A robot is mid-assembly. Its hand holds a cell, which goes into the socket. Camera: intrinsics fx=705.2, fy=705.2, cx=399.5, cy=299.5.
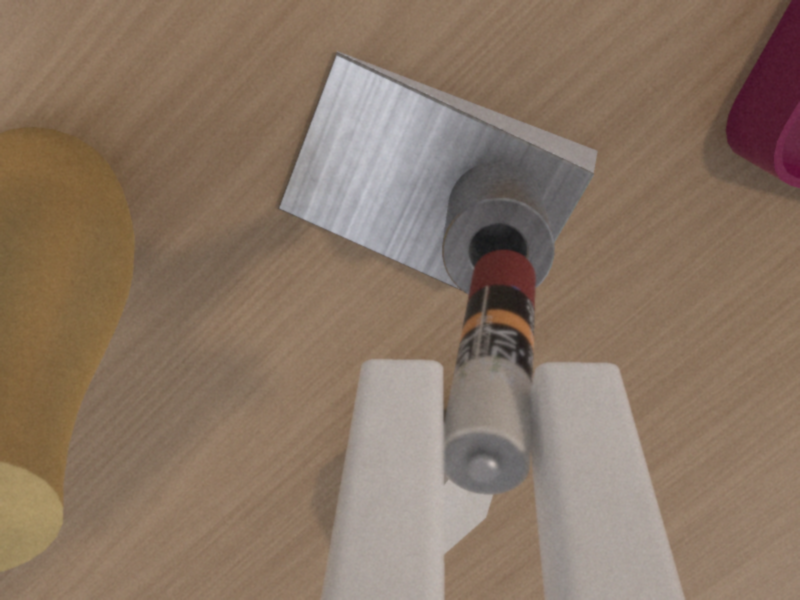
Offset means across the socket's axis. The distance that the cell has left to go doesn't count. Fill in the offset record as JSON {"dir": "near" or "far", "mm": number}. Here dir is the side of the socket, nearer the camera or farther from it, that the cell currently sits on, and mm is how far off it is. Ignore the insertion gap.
{"dir": "near", "mm": 5.3}

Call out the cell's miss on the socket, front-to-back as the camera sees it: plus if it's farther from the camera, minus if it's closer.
-5.3 mm

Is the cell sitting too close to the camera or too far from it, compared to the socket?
Too close

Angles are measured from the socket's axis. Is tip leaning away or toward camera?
toward

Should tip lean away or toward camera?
away

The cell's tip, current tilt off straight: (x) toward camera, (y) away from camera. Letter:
x

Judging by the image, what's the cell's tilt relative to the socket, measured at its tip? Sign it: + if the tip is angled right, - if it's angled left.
5°

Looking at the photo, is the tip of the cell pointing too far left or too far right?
It's pointing too far right.

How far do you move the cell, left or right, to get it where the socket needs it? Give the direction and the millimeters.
0.8 mm left

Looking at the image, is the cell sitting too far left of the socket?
No

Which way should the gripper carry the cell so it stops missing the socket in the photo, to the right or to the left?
It should carry it to the left.
